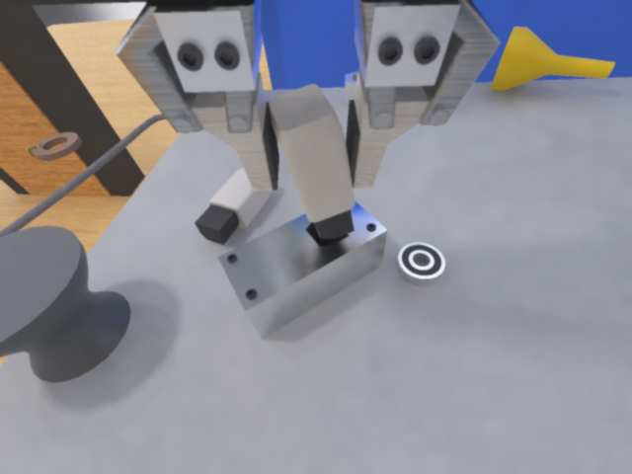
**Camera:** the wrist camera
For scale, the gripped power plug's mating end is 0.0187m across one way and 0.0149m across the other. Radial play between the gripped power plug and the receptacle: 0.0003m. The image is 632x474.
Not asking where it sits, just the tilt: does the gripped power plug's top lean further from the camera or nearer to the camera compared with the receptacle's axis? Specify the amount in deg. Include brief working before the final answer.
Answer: If it were straight, the gripped power plug would be seen about 43° from end-on
It's seen about 40° from end-on
Its top leans 43 - 40 = 3° nearer to the camera, so its tip points further from the camera
Answer: Nearer, 3°
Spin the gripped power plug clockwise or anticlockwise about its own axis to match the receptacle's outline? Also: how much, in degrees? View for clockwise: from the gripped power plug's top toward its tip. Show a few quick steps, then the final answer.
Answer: Across its tip, its midline runs from (316, 228) to (347, 216)
Matched to the receptacle, that would run from (318, 231) to (345, 213)
So it's rolled about 16° clockwise
Answer: Anticlockwise, 16°
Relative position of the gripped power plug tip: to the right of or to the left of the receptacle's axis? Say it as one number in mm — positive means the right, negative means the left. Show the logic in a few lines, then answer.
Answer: Tip at (331, 222), receptacle at (325, 230)
Gap along the axis ≈ 11.4 mm
Pushed straight in, it lands at (332, 238)
Its miss has a component of 6.8 px to the right
Scale that way ≈ 2.04 px/mm
Offset = 6.8 / 2.04 = 3.3 mm
Answer: 3.3
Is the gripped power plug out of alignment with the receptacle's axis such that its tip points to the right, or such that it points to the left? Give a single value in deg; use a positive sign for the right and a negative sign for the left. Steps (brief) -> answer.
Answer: Tip at (331, 222)
50 mm back along its center line: (304, 125)
If it were straight, that would be at (325, 117)
The difference has a component of 20.7 px to the left
At about 3.11 px/mm, that's 20.7 / 3.11 = 6.7 mm
Its top leans asin(6.7 / 50) = 8° that way, so its tip points to the right
Answer: 8
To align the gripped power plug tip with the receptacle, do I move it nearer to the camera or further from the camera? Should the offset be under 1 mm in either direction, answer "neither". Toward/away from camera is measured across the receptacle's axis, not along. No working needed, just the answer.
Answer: Further
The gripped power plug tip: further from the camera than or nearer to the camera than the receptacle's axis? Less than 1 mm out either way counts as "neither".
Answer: Nearer
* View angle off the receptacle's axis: 41°
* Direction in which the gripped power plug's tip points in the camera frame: [0.21, 0.58, 0.79]
